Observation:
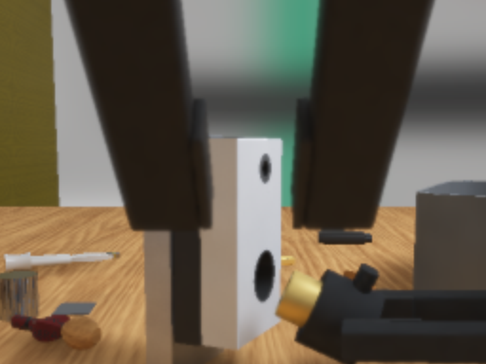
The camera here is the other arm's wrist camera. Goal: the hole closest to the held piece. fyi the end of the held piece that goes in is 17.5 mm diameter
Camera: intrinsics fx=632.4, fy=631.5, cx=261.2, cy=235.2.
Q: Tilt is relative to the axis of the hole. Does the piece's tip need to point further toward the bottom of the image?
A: Yes
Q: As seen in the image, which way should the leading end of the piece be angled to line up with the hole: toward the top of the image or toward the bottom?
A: bottom
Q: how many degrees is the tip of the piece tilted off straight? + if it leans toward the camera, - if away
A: +24°
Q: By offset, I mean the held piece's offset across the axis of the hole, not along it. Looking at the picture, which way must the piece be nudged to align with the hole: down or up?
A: Up
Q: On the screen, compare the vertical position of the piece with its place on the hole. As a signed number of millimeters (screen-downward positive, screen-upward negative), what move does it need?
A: -5 mm
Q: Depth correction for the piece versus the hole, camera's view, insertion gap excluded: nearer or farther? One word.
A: farther
